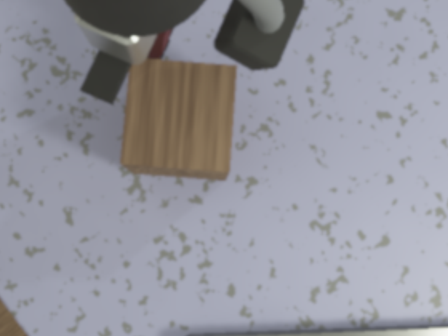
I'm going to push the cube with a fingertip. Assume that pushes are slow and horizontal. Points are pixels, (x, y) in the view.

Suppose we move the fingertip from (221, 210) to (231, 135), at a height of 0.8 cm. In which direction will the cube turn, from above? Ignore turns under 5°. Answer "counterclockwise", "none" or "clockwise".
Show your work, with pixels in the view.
In the view, it goes mostly up.
The center of mass is at (181, 123). Projected to the push's height, it's at (182, 130).
The push's line passes right of the center of mass.
Pushing up, right of the center of mass, turns it counterclockwise.
Answer: counterclockwise
